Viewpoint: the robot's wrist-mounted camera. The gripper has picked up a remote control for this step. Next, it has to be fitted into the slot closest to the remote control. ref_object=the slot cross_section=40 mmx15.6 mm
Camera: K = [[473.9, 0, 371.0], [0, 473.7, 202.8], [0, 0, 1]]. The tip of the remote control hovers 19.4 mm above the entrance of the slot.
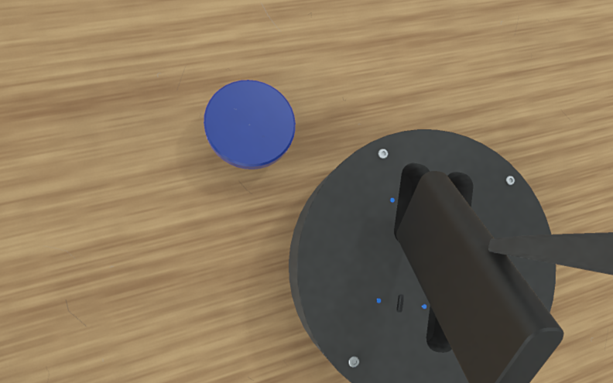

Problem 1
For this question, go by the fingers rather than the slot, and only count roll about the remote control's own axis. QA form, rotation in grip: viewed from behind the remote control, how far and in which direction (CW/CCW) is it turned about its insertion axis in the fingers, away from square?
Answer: 3° CCW
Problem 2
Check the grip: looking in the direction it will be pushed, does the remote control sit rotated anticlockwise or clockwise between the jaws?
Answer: It sits rotated anticlockwise between the jaws.
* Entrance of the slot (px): (413, 204)
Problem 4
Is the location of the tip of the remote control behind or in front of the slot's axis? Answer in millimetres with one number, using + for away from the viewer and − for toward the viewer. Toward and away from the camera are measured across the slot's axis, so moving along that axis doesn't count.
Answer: -5
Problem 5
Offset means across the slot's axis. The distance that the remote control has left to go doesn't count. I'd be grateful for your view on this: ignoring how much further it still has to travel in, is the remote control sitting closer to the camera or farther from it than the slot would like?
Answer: closer
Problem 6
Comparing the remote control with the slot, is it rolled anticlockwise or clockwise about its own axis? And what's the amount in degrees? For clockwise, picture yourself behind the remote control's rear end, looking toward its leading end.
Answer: 1 degree anticlockwise
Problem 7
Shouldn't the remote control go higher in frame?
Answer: Yes
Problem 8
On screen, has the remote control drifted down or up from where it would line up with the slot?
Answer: Down
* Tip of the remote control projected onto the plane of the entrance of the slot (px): (406, 211)
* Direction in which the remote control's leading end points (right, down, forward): [-0.27, -0.57, 0.78]
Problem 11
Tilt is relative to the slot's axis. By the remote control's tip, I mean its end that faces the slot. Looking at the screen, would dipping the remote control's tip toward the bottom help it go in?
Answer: Yes
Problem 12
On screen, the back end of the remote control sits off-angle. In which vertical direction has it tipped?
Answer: Down
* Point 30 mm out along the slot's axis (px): (438, 196)
